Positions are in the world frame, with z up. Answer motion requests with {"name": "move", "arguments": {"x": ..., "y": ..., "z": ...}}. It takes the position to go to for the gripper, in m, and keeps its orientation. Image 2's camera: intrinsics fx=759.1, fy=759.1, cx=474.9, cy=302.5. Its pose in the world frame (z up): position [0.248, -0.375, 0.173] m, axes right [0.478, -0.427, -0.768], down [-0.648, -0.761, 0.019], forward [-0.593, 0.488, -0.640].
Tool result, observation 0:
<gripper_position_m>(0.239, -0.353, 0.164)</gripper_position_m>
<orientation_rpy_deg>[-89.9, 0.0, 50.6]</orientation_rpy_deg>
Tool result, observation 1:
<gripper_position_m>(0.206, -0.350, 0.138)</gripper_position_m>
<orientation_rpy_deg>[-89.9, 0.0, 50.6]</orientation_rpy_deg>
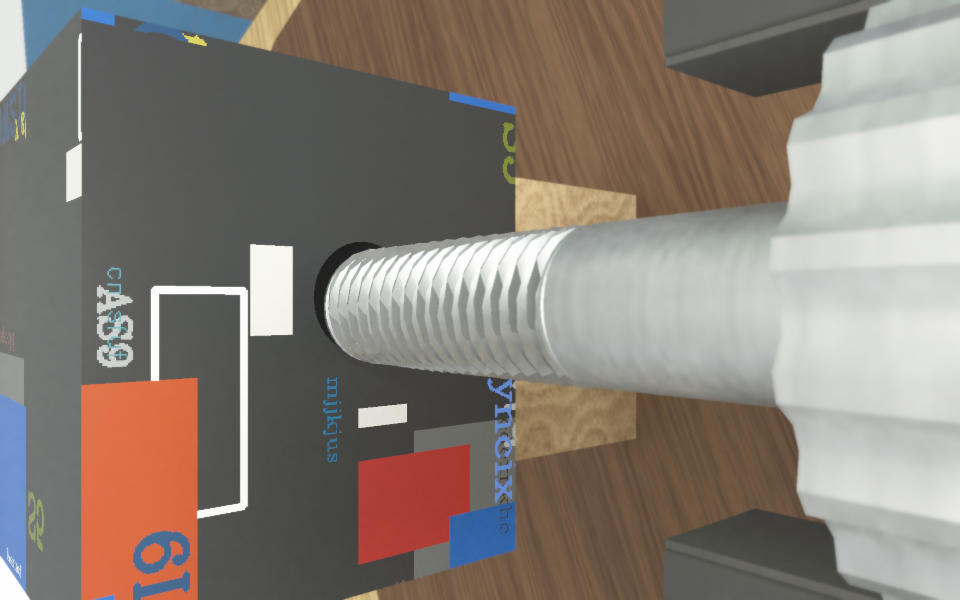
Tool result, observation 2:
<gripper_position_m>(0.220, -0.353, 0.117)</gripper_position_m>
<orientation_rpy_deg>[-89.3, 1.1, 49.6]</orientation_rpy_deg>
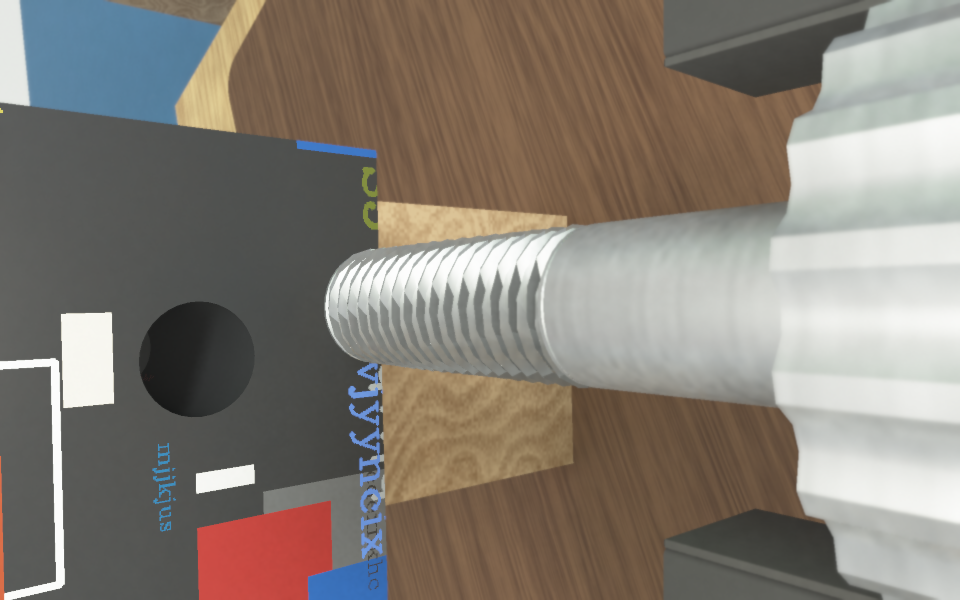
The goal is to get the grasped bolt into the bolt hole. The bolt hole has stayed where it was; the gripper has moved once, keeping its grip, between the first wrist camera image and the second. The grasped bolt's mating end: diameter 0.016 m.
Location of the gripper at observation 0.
(0.239, -0.353, 0.164)
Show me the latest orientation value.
[-89.3, 1.1, 49.6]
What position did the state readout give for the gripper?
(0.220, -0.353, 0.117)
